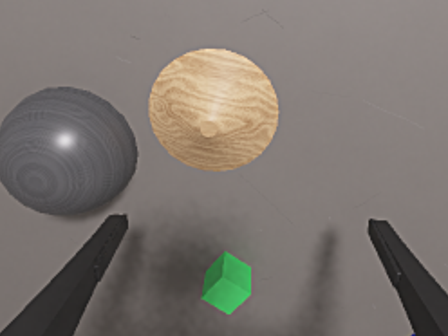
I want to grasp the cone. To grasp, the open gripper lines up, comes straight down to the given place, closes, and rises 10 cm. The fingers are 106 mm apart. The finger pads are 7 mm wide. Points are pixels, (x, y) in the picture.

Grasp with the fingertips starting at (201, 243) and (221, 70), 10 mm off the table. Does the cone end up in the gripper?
No
